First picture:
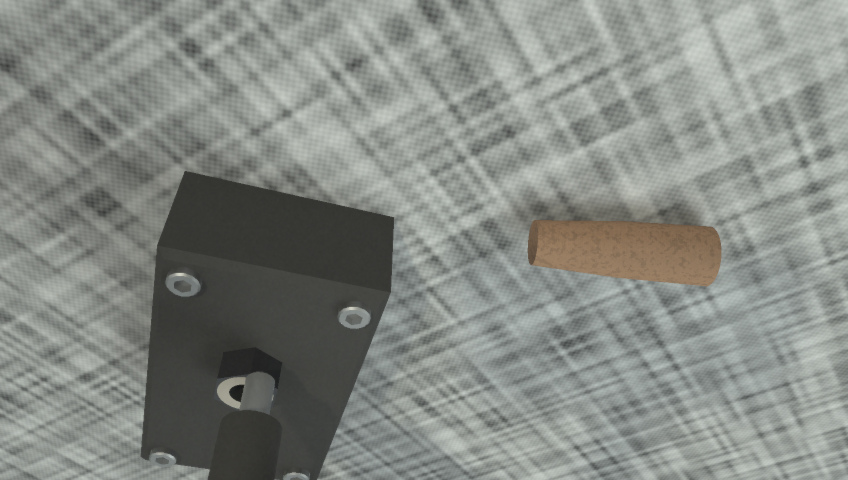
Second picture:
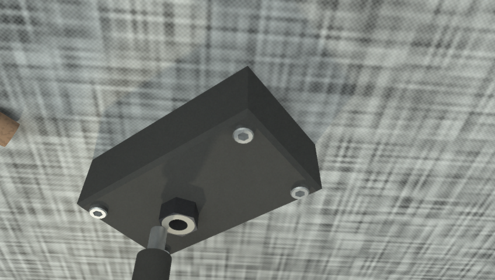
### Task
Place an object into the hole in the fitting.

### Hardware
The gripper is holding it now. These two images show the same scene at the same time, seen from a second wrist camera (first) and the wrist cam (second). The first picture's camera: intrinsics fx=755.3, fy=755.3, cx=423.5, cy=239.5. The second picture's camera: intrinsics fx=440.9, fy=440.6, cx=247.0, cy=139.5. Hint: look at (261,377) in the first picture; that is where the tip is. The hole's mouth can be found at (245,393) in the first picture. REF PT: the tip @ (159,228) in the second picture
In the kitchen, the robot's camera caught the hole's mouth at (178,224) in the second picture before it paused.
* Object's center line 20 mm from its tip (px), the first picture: (242,473)
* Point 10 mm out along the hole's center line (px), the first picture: (236,438)
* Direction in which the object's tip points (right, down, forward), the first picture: [0.00, -0.69, 0.73]
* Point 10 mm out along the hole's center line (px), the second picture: (174,251)
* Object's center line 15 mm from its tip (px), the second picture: (152,269)
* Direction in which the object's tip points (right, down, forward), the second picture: [0.00, -0.69, 0.73]
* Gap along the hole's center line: 0.0 cm
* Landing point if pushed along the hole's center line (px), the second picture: (159,228)
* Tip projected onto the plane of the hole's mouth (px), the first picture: (261,376)
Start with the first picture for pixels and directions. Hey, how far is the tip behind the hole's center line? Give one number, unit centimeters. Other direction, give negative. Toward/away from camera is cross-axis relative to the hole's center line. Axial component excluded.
-0.6
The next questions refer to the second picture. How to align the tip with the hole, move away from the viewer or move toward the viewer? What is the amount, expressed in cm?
Toward, 0.3 cm
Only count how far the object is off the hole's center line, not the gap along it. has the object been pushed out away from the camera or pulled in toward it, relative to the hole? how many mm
pushed out away from the camera, 3 mm
